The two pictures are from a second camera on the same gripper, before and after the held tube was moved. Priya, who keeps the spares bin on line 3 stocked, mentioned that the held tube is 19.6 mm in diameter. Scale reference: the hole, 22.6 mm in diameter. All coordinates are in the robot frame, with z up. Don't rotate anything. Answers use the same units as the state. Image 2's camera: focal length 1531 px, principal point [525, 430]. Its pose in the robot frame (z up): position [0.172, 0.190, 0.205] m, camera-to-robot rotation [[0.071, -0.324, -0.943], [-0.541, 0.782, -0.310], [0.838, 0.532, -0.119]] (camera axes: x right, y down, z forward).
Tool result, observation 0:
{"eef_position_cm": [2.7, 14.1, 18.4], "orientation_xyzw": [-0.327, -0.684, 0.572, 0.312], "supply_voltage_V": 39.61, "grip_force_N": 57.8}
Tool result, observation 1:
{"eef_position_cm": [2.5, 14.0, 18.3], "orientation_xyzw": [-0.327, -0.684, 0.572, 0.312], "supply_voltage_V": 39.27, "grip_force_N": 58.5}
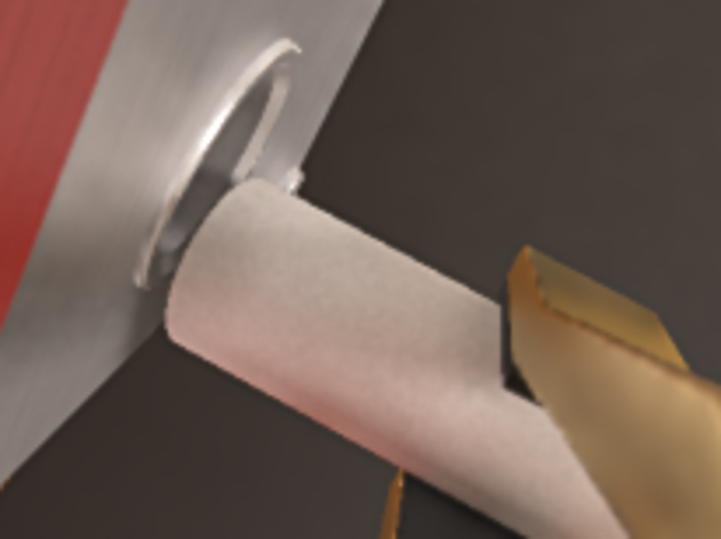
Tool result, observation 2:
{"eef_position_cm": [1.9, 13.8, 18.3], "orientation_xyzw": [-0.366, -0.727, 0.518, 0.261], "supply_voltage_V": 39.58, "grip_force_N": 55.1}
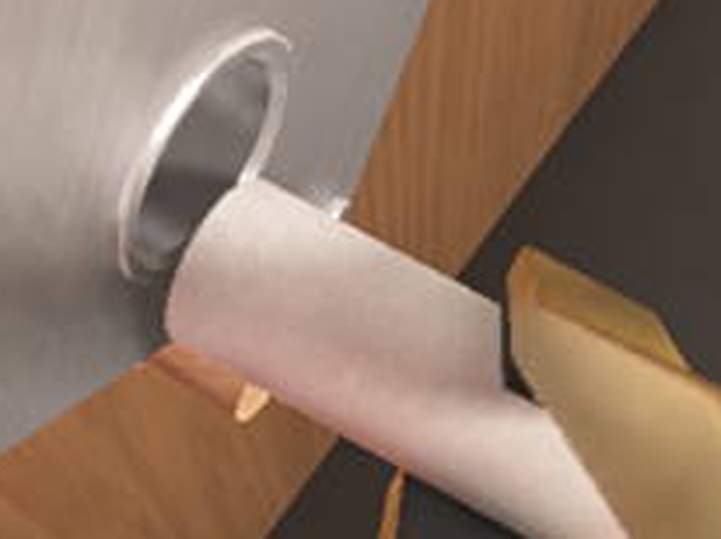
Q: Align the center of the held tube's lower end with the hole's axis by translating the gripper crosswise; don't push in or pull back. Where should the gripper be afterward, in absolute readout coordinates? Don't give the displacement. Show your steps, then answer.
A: Now at [1.9, 13.8, 18.3]
Move by [1.0, -0.5, 0.0]
x: 1.9 + 1.0 = 2.9
y: 13.8 - 0.5 = 13.3
z: 18.3 + 0.0 = 18.3
=> [2.9, 13.3, 18.3]
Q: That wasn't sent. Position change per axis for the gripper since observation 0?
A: [-0.8, -0.3, -0.1]
